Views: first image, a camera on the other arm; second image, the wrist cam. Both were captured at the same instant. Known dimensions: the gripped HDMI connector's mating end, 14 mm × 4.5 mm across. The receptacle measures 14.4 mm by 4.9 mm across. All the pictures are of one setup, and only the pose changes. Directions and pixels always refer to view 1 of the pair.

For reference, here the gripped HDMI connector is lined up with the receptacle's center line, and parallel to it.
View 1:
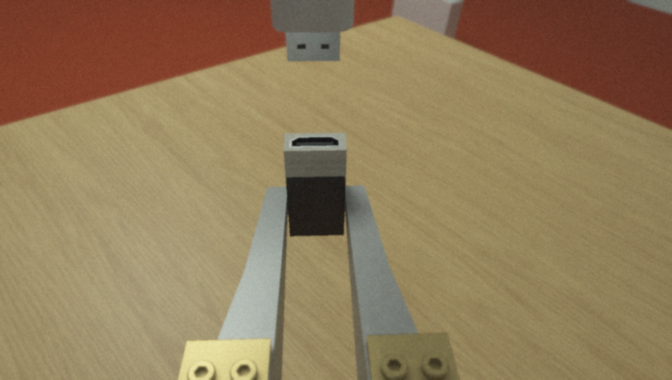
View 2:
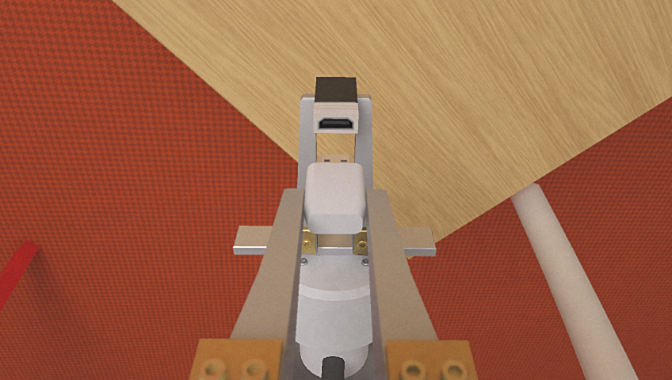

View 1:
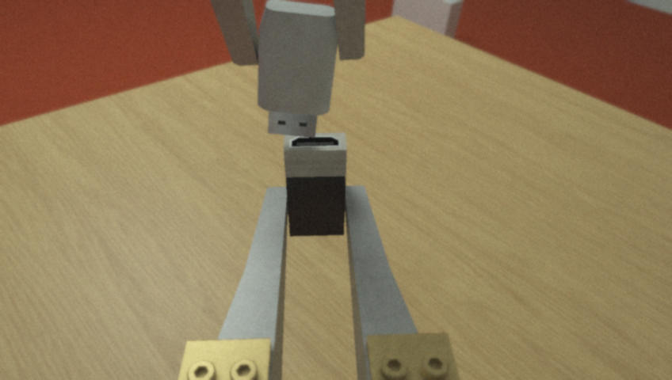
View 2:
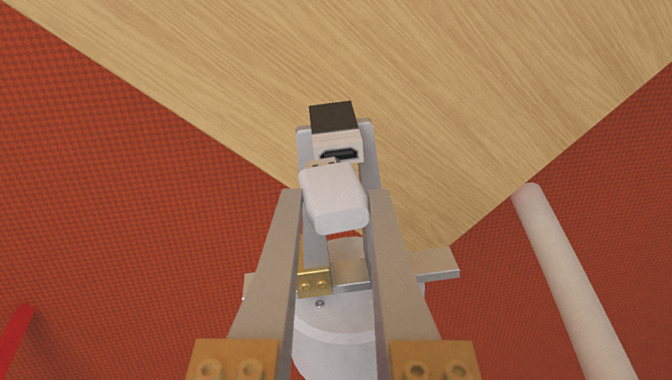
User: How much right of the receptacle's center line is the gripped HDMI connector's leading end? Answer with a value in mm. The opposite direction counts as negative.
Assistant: -6.9

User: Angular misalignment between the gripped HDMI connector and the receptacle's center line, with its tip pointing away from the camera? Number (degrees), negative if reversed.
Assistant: -1

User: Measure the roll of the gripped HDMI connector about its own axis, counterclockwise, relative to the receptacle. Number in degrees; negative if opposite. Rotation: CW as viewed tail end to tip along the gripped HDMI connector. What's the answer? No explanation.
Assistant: -1
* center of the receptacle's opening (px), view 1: [315, 141]
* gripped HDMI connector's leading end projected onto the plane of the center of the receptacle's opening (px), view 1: [292, 142]

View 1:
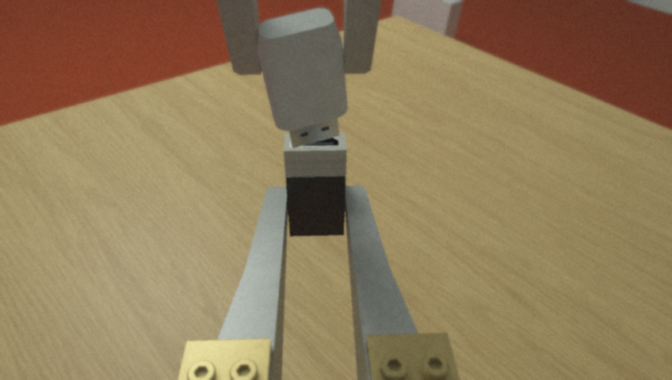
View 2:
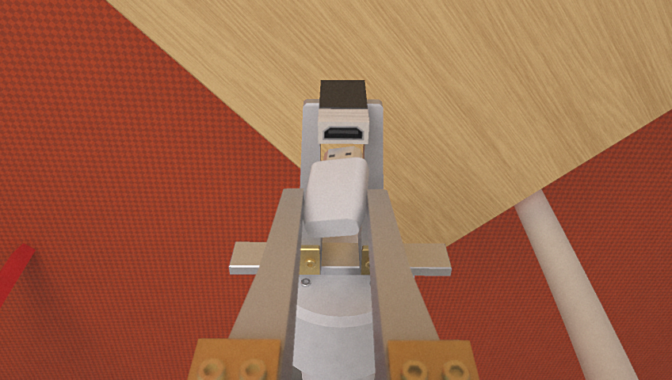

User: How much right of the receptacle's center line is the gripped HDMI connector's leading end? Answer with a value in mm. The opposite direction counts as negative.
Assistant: -0.2

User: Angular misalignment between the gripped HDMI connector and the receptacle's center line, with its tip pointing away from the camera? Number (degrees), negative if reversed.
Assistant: 9

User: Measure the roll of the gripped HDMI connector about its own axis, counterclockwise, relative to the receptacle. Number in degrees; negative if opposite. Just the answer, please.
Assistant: 14
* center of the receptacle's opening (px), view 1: [315, 141]
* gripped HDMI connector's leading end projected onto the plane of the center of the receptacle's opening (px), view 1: [314, 151]
